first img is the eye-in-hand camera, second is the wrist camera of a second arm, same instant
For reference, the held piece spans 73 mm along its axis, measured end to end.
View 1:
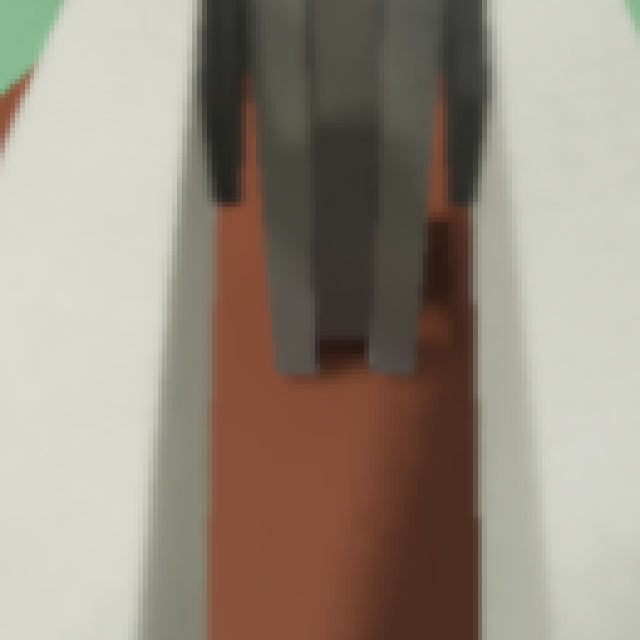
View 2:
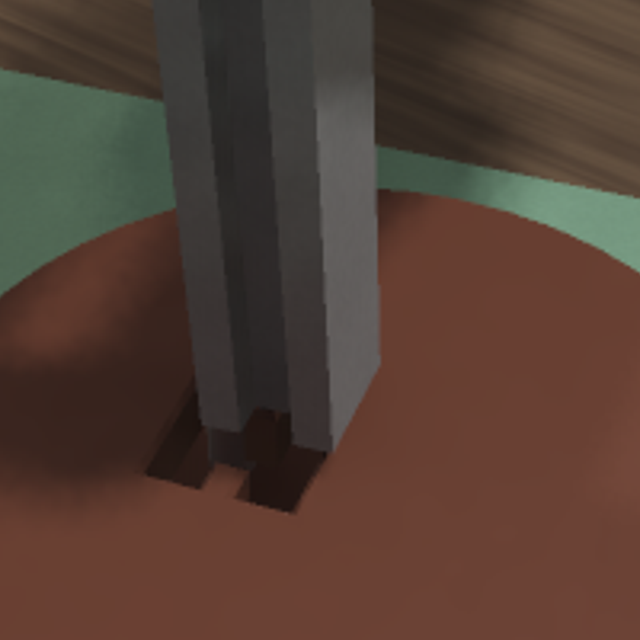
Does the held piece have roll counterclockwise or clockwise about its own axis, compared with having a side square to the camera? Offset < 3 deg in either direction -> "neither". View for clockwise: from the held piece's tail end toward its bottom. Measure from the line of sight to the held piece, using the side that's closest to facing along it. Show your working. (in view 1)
Across its bottom, its midline runs from (276, 311) to (412, 311)
Square to the camera, that would run from (276, 311) to (412, 311)
So it's rolled about 0°
Answer: neither

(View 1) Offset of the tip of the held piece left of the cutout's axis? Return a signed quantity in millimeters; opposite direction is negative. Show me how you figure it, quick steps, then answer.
Bottom at (344, 312), cutout at (375, 282)
Gap along the axis ≈ 2.2 mm
Pushed straight in, it lands at (345, 323)
Its miss has a component of 33.2 px left
Scale that way ≈ 11.56 px/mm
Offset = 33.2 / 11.56 = 2.9 mm
Answer: +2.9

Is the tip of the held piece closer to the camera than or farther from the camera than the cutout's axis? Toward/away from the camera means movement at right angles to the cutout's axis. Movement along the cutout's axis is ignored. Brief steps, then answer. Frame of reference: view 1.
View 1: bottom at (344, 312), cutout at (375, 282)
View 2: bottom at (291, 394), cutout at (246, 437)
Let g be the gap along the axis, d the offset away from view 1's camera, and s the offset to the right in view 1
s ≈ -2.9 mm
In view 1 it looks -2.4 mm out along the axis: 0.46 g + 0.89 d + 0.02 s = -2.4
In view 2 it looks 3.4 mm out along the axis: 0.73 g - 0.64 d + 0.23 s = 3.4
Solving: g = 2.2 mm, d = -3.8 mm
Answer: closer

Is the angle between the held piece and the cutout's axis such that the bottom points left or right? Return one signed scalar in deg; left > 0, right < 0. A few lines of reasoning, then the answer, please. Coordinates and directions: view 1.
Bottom at (344, 312)
30 mm back along its center line: (344, 125)
If it were straight, that would be at (325, 124)
The difference has a component of 19.0 px right
At about 14.23 px/mm, that's 19.0 / 14.23 = 1.3 mm
Its tail end leans asin(1.3 / 30) = 2° that way, so its bottom points left
Answer: +2

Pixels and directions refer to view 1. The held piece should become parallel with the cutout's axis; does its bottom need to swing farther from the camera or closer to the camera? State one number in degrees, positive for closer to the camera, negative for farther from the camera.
0
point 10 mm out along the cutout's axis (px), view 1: (372, 227)
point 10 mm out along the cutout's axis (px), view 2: (242, 345)
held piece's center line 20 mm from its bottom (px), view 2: (277, 192)
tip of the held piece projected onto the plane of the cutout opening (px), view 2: (292, 414)
